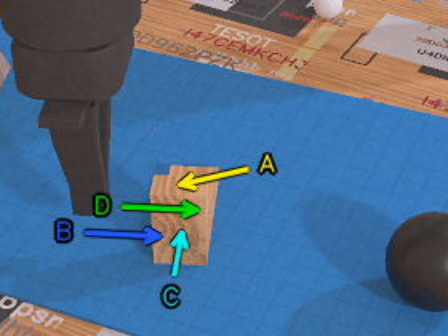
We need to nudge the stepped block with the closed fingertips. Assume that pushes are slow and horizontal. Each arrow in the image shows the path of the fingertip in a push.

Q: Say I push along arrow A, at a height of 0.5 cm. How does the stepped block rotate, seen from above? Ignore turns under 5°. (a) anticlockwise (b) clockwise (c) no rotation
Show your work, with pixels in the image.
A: The push goes from [246, 169] to [180, 184].
In the image, it goes mostly left.
The center of mass is at [184, 213]. Projected to the push's height, it's at [184, 229].
The push's line passes above the center of mass.
Pushing left, above the center of mass, turns it counterclockwise.
Answer: a
